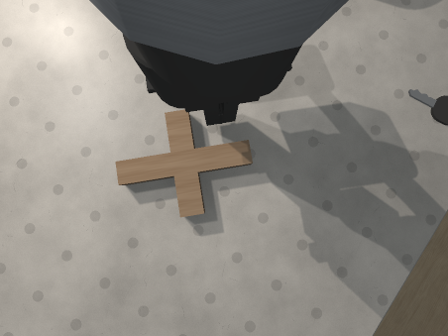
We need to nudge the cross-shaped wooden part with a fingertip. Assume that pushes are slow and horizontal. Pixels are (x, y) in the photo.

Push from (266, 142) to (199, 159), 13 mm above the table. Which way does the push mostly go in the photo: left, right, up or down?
left

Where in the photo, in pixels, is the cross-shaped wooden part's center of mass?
(185, 163)

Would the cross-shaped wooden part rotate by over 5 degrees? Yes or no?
No
